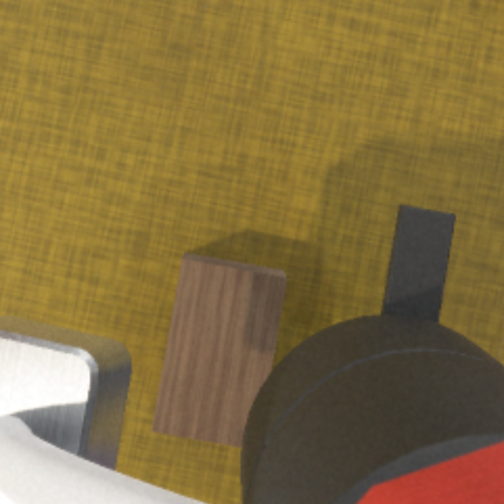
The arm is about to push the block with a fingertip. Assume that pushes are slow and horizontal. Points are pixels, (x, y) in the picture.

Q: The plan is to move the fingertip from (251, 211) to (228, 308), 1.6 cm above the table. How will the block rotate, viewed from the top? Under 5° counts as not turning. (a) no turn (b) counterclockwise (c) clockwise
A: a

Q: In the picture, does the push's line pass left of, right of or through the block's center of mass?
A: Through it

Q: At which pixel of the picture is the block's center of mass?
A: (219, 348)
